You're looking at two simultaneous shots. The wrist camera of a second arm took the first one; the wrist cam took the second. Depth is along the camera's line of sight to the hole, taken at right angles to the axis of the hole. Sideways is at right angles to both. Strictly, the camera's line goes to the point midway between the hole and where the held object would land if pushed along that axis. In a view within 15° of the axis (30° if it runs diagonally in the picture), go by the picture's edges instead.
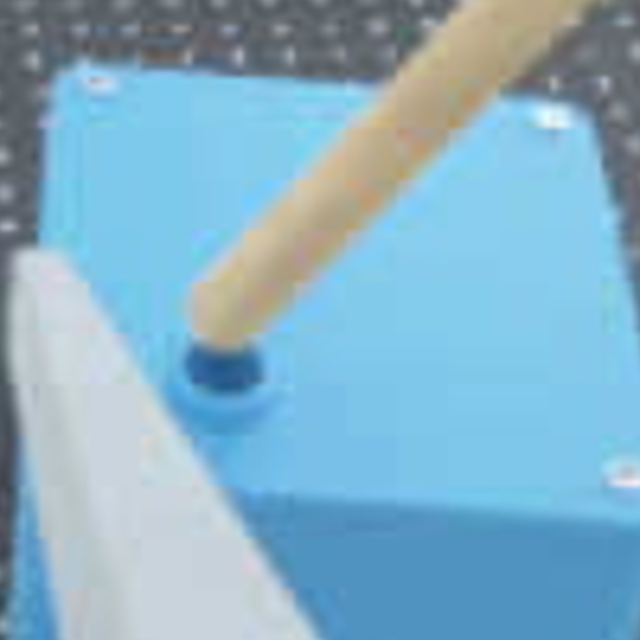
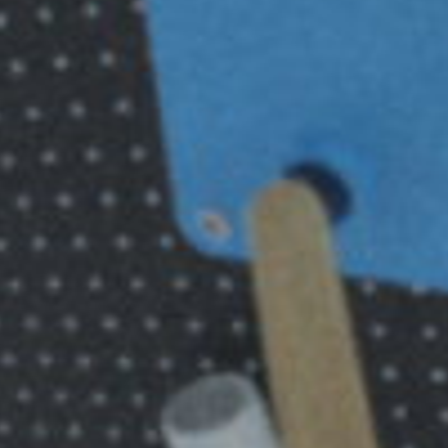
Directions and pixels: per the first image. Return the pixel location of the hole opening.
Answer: [223, 365]
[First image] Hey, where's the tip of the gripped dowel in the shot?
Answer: [203, 333]
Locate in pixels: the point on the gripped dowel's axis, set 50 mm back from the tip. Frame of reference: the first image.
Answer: [505, 24]
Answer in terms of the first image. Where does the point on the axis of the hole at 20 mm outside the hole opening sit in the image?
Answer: [245, 221]
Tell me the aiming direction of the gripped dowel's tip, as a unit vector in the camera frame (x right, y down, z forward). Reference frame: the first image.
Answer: [-0.50, 0.64, 0.59]
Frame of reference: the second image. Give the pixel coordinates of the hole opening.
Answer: [313, 196]
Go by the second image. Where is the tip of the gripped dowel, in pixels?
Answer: [281, 197]
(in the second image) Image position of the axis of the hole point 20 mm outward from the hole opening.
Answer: [240, 298]
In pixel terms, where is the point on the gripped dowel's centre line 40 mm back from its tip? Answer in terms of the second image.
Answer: [327, 441]
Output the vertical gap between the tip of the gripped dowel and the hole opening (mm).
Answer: 3.0 mm
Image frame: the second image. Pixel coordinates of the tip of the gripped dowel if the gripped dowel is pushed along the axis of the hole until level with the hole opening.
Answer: [292, 183]
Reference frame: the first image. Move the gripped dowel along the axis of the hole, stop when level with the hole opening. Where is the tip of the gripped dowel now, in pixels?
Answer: [200, 354]
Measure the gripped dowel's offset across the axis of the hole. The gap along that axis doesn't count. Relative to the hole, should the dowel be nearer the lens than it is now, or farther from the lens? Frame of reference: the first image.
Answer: Nearer
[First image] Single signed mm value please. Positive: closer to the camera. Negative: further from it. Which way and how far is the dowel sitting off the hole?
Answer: -1.1
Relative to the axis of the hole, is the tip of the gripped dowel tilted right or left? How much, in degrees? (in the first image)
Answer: left, 28°
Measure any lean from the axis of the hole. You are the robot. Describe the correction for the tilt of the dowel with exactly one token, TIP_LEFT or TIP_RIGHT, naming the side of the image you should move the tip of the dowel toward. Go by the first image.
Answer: TIP_RIGHT
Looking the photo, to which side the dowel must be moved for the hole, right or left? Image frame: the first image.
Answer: Right
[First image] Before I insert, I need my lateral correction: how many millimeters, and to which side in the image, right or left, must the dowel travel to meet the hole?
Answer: 2.6 mm, right
